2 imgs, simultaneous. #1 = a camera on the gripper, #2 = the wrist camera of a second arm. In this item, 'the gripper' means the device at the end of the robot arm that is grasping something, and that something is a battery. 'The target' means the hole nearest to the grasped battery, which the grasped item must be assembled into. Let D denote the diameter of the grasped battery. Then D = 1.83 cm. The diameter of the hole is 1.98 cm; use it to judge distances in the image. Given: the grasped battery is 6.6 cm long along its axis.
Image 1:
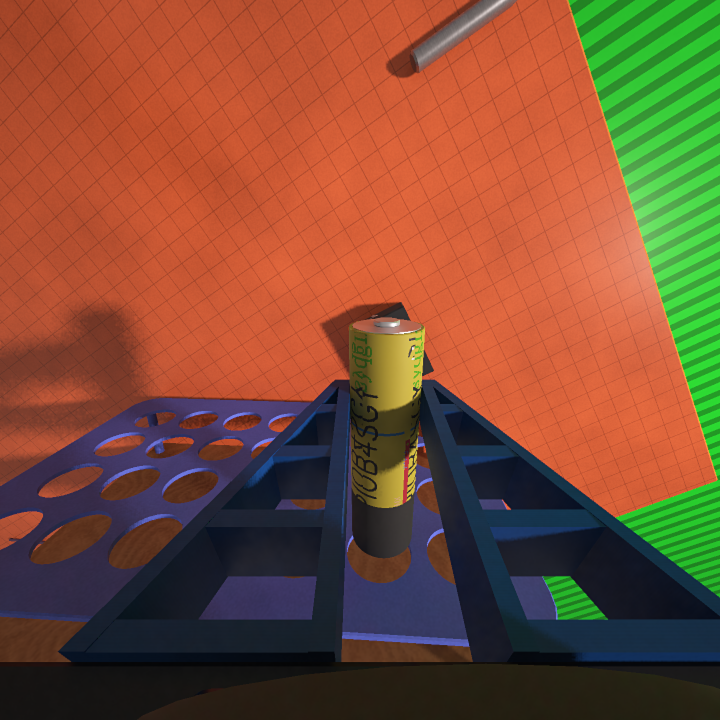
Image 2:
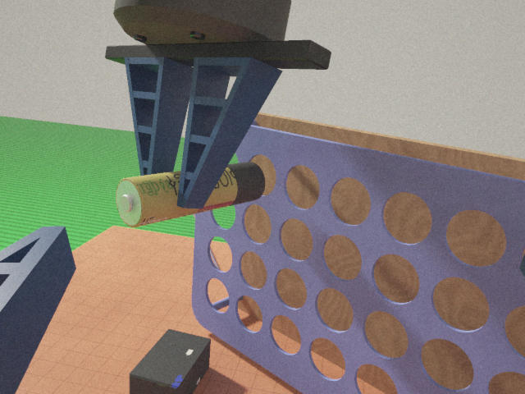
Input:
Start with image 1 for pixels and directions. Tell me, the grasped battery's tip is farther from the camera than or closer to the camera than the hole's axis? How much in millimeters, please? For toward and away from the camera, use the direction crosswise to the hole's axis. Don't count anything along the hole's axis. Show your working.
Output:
Image 1: leading end at (381, 531), hole at (379, 550)
Image 2: leading end at (251, 181), hole at (260, 175)
Let g be the gap along the axis, d the offset away from image 1's camera, and s the offset to the right in image 1
s ≈ 0.6 mm
In image 1 it looks 5.1 mm out along the axis: 0.63 g + 0.77 d = 5.1
In image 2 it looks 1.9 mm across the axis (down is positive): 0.93 d - 0.38 s = 1.9
Solving: g = 5.3 mm, d = 2.3 mm
Answer: farther, 2.3 mm
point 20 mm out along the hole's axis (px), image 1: (381, 498)
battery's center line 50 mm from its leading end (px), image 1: (385, 382)
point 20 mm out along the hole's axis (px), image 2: (229, 180)
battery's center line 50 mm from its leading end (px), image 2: (162, 196)
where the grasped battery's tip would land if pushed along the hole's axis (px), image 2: (258, 179)
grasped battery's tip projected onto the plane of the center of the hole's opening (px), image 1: (381, 544)
